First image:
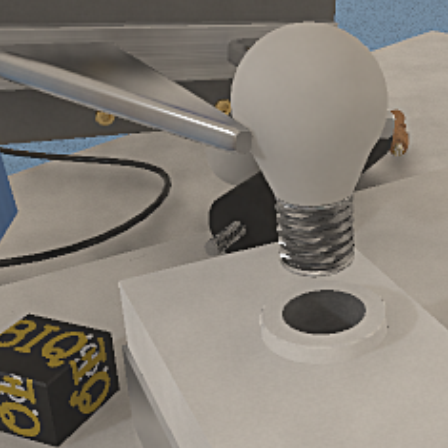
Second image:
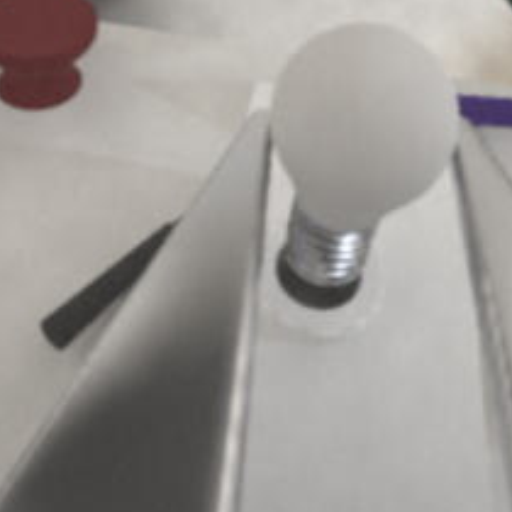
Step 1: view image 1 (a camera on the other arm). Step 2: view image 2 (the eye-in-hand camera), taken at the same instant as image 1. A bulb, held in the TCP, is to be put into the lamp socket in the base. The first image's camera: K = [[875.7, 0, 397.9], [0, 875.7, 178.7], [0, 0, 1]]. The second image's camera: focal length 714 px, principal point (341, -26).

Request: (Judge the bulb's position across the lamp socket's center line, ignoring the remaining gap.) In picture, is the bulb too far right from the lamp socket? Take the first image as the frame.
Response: No
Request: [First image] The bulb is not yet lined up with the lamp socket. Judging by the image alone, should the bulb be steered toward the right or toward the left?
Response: Toward the right
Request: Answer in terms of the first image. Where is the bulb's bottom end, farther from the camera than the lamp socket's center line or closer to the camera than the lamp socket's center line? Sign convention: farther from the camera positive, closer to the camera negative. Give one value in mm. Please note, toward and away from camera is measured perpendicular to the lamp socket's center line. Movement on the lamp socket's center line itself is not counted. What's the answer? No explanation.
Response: 3.3
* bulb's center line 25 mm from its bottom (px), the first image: (312, 154)
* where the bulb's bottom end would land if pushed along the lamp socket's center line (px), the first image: (318, 303)
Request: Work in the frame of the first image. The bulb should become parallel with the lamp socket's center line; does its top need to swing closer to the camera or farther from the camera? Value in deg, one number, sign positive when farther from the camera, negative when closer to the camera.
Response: 0
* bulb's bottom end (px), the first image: (317, 259)
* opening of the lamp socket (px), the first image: (324, 311)
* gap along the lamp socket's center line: 11.3 mm
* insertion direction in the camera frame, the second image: [-0.19, 0.82, 0.53]
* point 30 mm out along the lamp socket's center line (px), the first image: (319, 187)
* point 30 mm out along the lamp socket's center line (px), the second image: (346, 172)
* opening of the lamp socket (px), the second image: (319, 268)
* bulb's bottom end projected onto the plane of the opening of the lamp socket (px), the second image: (315, 283)
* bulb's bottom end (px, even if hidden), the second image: (325, 249)
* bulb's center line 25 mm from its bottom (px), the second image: (350, 162)
